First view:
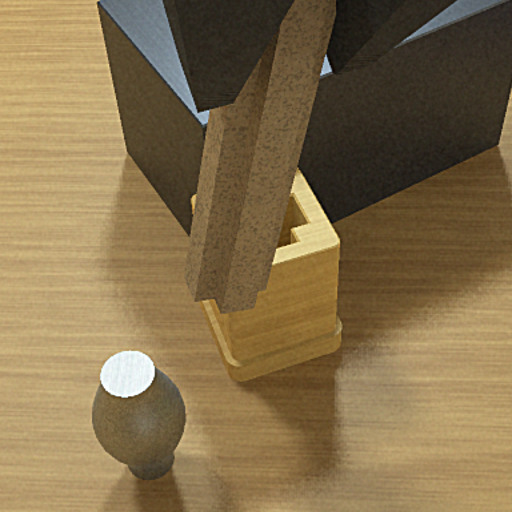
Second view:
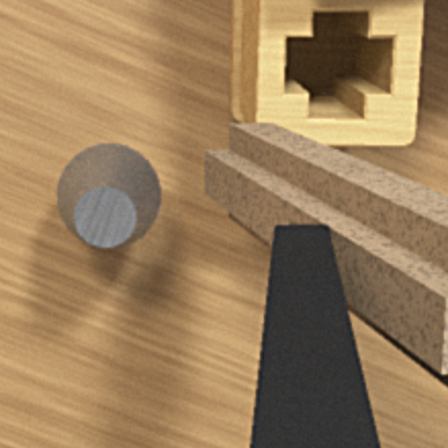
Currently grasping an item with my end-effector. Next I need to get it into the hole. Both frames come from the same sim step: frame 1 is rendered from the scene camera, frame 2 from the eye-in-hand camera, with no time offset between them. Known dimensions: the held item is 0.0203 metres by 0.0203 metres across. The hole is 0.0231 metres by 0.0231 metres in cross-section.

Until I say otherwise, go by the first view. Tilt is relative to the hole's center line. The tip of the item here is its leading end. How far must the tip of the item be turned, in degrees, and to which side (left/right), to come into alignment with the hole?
12 degrees, right
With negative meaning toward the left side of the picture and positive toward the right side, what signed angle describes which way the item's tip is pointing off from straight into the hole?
-12°
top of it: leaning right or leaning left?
right
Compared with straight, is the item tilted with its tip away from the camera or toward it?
It's tilted with its tip toward the camera.
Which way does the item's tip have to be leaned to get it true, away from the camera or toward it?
Away
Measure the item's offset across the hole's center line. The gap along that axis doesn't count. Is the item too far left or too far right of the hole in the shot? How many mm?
Left, 12.0 mm
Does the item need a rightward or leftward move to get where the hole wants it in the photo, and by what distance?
Rightward, 12.0 mm
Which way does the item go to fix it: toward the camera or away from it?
Away from the camera, 26.4 mm.
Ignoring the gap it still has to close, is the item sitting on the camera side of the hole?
Yes
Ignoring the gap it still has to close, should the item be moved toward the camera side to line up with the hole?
No
